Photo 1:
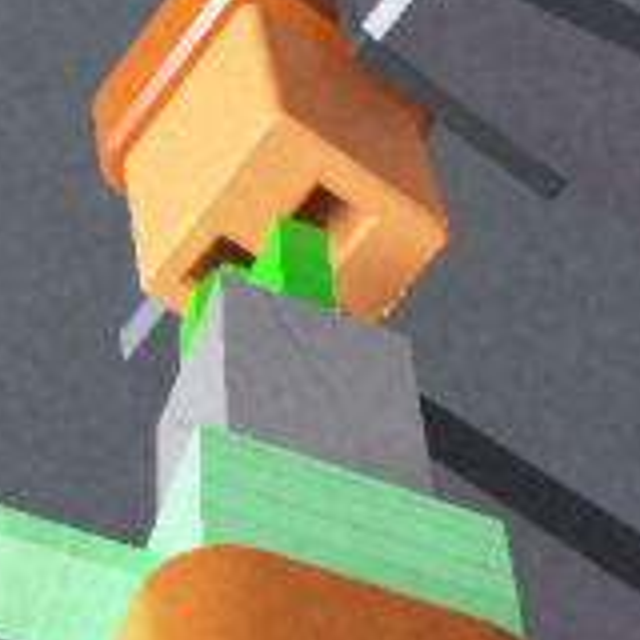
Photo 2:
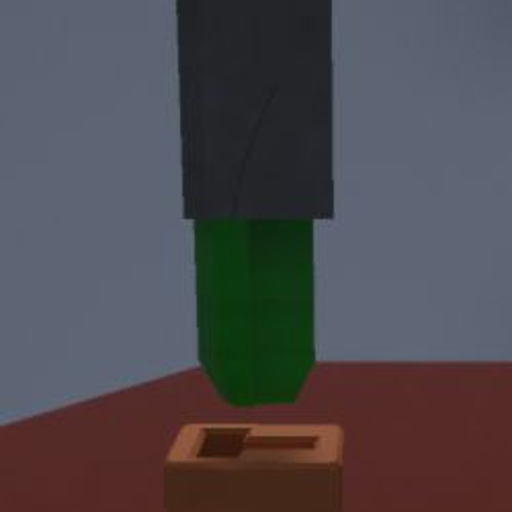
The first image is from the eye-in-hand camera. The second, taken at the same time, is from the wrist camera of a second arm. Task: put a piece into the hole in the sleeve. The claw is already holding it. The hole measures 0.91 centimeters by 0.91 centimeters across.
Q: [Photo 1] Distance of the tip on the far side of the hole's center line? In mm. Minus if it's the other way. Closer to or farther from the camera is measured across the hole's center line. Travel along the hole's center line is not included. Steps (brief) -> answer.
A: Photo 1: tip at (272, 263), hole at (296, 261)
Photo 2: tip at (260, 402), hole at (257, 442)
Let g be the gap along the axis, d the offset away from photo 1's camera, and s the offset to the right in photo 1
s ≈ -1.3 mm
In photo 1 it looks -0.2 mm out along the axis: 0.48 g + 0.88 d + 0.01 s = -0.2
In photo 2 it looks 3.2 mm out along the axis: 0.97 g - 0.16 d - 0.17 s = 3.2
Solving: g = 2.8 mm, d = -1.7 mm
Answer: -1.7
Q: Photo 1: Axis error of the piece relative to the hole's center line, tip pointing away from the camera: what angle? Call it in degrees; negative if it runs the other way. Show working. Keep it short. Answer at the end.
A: Tip at (272, 263)
30 mm back along its center line: (293, 534)
If it were straight, that would be at (336, 556)
The difference has a component of 30.6 px toward the camera
At about 16.86 px/mm, that's 30.6 / 16.86 = 1.8 mm
Its tail end leans asin(1.8 / 30) = 3° that way, so its tip points away from the camera
Answer: 3
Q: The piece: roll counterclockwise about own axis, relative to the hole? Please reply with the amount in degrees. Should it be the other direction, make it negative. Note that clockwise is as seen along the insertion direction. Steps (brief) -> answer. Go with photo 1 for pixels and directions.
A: Across its tip, its midline runs from (230, 248) to (314, 277)
Matched to the hole, that would run from (236, 237) to (308, 288)
So it's rolled about 16° counterclockwise
Answer: 16
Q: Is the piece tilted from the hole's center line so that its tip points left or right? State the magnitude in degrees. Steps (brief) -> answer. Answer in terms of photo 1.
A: Tip at (272, 263)
30 mm back along its center line: (293, 534)
If it were straight, that would be at (336, 556)
The difference has a component of 37.0 px left
At about 20.32 px/mm, that's 37.0 / 20.32 = 1.8 mm
Its tail end leans asin(1.8 / 30) = 3° that way, so its tip points right
Answer: right, 3°
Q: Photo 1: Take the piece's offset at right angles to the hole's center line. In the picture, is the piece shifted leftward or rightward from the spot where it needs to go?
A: It's shifted leftward.
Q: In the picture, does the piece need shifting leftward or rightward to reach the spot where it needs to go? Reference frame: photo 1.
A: It needs shifting rightward.
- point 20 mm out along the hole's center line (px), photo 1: (337, 443)
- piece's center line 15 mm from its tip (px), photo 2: (256, 212)
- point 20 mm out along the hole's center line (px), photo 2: (251, 184)
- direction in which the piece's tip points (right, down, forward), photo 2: [0.00, 0.97, 0.25]
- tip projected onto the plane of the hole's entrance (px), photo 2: (260, 435)
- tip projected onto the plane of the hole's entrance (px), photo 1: (268, 240)
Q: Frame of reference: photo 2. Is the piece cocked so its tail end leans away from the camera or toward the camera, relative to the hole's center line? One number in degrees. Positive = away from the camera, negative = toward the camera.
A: 5
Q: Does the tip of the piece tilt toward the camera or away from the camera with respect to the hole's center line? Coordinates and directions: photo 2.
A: toward
